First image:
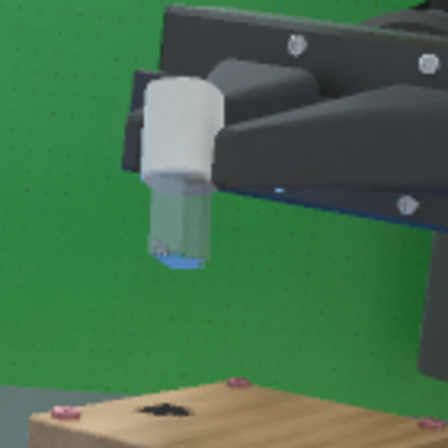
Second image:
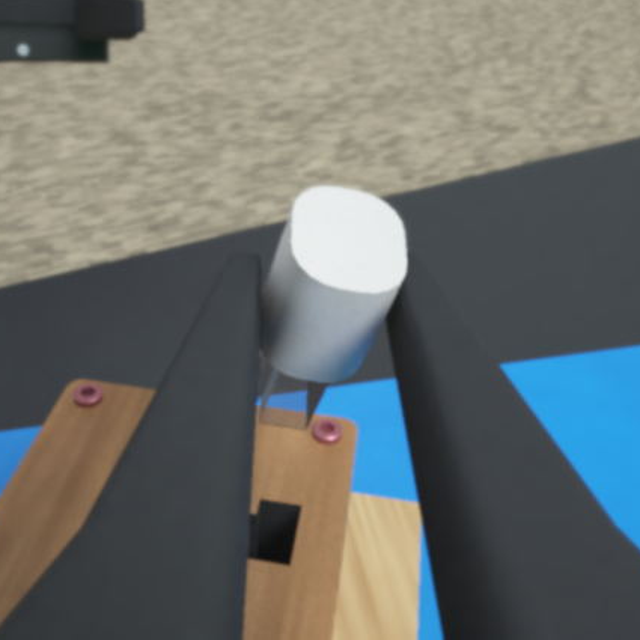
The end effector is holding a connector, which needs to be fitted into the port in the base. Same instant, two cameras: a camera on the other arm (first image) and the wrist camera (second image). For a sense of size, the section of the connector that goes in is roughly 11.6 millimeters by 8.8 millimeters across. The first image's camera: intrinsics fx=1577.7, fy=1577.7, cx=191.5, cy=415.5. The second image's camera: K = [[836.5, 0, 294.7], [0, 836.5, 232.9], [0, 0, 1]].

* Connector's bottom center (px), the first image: (177, 261)
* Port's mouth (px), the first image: (163, 409)
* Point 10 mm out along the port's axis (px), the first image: (168, 358)
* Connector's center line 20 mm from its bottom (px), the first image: (182, 159)
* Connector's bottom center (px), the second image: (283, 391)
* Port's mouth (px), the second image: (274, 530)
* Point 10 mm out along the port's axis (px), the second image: (277, 485)
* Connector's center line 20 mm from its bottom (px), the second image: (319, 307)
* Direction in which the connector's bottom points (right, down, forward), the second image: [-0.23, 0.66, 0.71]
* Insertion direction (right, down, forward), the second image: [-0.05, 0.87, 0.49]
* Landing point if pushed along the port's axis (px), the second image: (275, 531)
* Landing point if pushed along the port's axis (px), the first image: (162, 409)

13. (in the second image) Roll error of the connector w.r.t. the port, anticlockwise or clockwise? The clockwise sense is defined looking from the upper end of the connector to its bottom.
Anticlockwise

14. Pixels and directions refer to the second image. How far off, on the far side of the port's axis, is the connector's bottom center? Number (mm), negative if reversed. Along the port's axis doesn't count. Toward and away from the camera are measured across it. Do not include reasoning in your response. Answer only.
-0.1

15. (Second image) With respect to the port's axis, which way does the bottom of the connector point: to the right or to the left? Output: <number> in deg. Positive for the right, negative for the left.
-11.0

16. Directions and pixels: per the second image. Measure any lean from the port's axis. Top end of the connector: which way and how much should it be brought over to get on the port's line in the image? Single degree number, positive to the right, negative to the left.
-11.0°

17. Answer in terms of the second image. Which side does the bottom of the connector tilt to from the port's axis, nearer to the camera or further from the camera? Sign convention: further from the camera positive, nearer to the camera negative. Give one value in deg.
17.1
